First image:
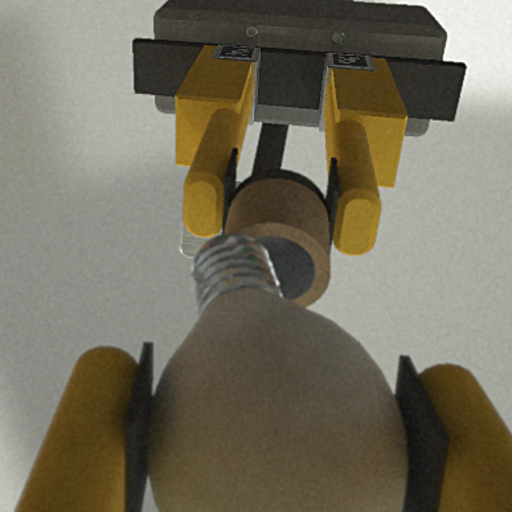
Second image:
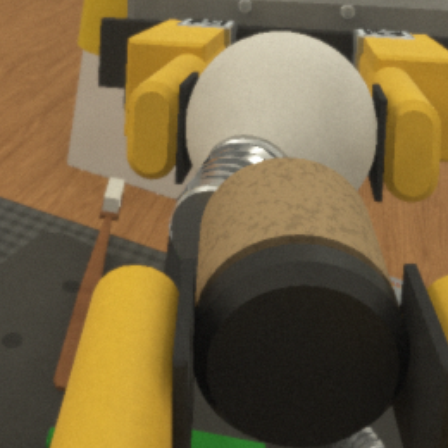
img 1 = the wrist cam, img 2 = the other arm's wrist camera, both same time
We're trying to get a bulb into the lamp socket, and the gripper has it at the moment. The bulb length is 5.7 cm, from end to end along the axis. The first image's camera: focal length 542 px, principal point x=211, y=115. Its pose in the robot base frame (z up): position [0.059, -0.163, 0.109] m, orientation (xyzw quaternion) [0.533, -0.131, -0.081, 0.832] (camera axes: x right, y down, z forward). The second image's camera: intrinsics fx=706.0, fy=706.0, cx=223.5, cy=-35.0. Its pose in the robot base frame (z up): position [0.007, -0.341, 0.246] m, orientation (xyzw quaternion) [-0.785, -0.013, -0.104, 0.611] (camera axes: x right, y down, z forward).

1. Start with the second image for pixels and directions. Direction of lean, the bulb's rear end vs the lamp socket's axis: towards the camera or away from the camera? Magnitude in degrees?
Away, 1°
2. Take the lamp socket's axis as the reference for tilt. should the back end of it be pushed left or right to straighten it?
left
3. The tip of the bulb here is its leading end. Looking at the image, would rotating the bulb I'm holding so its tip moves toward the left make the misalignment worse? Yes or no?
Yes
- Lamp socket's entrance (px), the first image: x=273, y=270
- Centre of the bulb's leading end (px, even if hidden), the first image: x=229, y=262
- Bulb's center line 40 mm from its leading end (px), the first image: x=275, y=443
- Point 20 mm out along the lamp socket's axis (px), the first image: x=266, y=342
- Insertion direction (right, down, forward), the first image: [0.16, -0.41, 0.90]
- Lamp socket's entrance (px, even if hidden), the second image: x=285, y=235
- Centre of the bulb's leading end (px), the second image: x=219, y=238
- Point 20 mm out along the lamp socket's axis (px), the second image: x=276, y=165
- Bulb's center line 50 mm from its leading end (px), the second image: x=292, y=104
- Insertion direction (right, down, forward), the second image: [-0.01, 0.23, -0.97]
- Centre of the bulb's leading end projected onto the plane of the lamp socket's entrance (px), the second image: x=219, y=248
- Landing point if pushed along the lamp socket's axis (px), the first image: x=230, y=255
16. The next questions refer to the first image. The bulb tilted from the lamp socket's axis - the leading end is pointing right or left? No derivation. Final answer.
Left
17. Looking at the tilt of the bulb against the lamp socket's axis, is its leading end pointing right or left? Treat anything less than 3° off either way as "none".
Left
